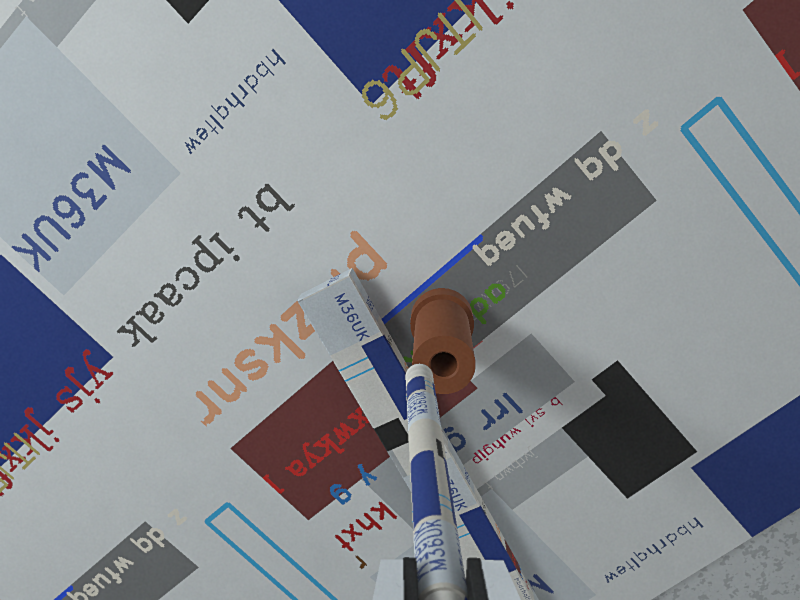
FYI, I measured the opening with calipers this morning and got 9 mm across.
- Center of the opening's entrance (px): (443, 365)
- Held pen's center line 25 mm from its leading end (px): (422, 411)
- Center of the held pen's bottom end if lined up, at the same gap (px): (444, 382)
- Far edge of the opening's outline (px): (443, 377)
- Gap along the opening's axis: 13.3 mm

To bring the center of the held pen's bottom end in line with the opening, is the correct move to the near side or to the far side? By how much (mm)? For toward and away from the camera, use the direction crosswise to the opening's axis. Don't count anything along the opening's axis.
2.4 mm to the far side

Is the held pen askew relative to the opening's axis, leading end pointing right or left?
Left

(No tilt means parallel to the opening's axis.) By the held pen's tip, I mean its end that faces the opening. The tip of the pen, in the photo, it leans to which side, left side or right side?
left
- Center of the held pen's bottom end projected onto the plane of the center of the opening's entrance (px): (419, 358)

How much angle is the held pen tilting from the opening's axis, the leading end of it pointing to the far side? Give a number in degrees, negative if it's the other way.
2

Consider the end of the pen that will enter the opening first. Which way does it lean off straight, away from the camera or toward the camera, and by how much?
Away from the camera, 2°
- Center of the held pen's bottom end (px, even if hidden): (419, 375)
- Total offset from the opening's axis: 8.3 mm
